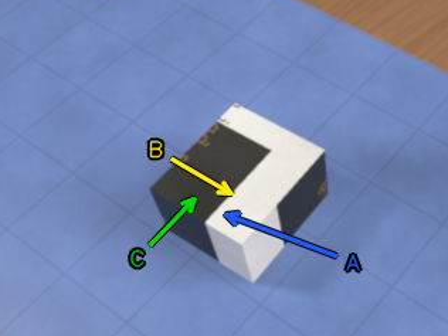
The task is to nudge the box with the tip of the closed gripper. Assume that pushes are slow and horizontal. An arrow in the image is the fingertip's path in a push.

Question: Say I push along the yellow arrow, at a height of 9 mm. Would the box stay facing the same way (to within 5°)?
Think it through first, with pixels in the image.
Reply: The push goes from [172, 159] to [230, 193].
In the image, it goes mostly right.
The center of mass is at [243, 191]. Projected to the push's height, it's at [246, 201].
The push's line passes through the center of mass.
Pushing right, through the center of mass, slides it with almost no turn.
Answer: Yes
